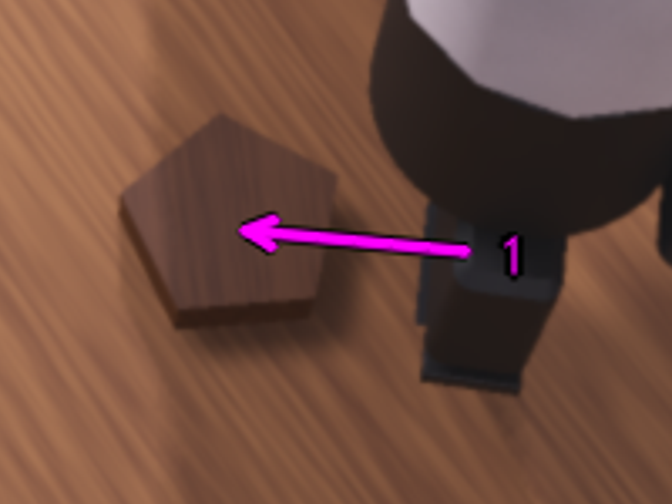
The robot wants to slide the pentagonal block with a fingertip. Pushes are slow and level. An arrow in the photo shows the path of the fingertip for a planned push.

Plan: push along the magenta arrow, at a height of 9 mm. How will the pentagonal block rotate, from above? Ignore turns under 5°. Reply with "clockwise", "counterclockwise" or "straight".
straight
